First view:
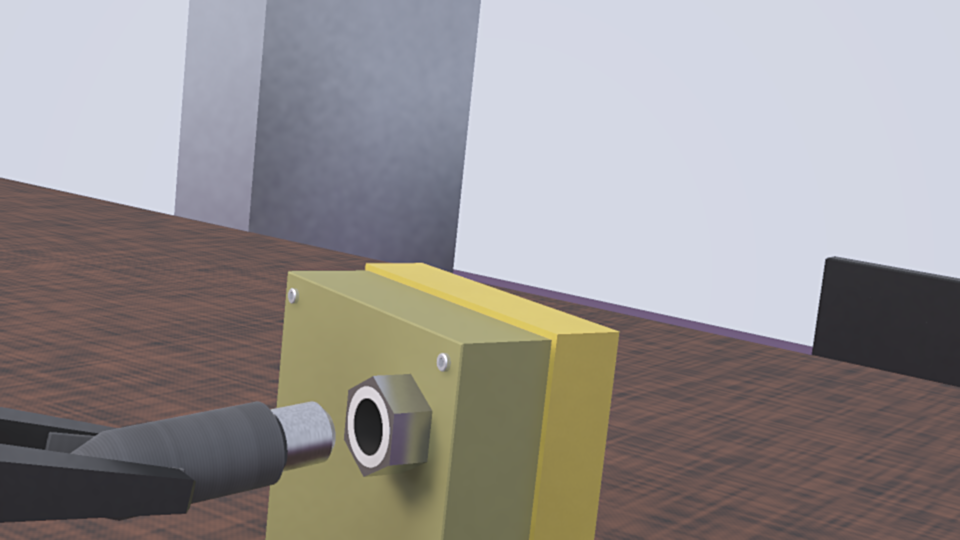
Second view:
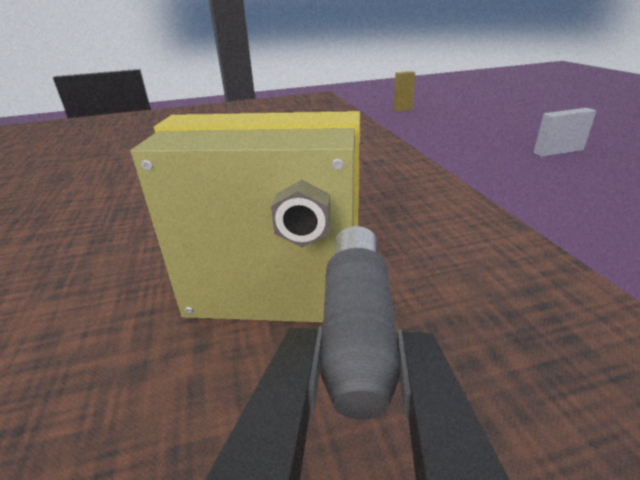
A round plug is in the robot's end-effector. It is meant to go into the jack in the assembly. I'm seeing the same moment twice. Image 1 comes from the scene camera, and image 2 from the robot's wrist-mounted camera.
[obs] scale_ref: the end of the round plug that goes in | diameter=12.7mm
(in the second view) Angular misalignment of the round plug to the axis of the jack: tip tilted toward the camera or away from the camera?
toward

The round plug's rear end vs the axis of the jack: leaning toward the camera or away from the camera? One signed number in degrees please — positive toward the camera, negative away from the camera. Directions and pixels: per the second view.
-6

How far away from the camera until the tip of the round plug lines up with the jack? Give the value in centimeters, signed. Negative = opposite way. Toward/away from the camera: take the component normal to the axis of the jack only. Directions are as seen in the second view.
1.02

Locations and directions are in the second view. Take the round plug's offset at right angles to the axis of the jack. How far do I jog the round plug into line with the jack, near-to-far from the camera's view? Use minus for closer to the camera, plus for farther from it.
+10.2 mm

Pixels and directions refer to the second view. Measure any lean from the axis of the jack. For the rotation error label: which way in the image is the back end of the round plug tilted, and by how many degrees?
Right, 3°

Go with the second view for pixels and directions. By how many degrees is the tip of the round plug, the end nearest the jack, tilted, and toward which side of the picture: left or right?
3° to the left
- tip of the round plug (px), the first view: [324, 430]
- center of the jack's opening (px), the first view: [368, 426]
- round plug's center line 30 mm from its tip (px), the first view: [189, 459]
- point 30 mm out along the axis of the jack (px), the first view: [247, 436]
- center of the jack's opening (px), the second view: [300, 220]
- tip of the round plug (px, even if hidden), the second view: [355, 239]
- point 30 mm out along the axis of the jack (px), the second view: [286, 269]
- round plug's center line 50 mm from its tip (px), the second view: [360, 392]
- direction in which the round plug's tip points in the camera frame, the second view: [0.05, -0.62, 0.78]
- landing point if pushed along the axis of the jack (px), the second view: [356, 204]
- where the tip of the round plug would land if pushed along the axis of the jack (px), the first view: [419, 422]
